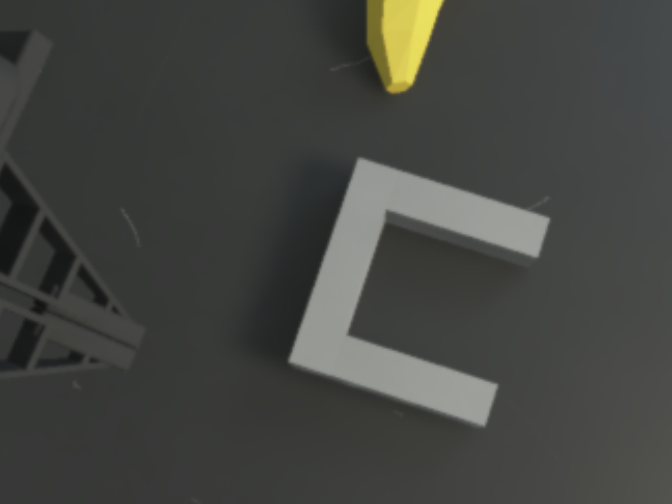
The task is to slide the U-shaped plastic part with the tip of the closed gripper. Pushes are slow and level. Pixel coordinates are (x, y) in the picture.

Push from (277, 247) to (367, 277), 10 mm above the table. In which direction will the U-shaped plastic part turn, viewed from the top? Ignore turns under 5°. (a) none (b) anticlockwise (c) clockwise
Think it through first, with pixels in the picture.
In the picture, it goes mostly right.
The center of mass is at (400, 287).
The push's line passes through the center of mass.
Pushing right, through the center of mass, slides it with almost no turn.
Answer: a
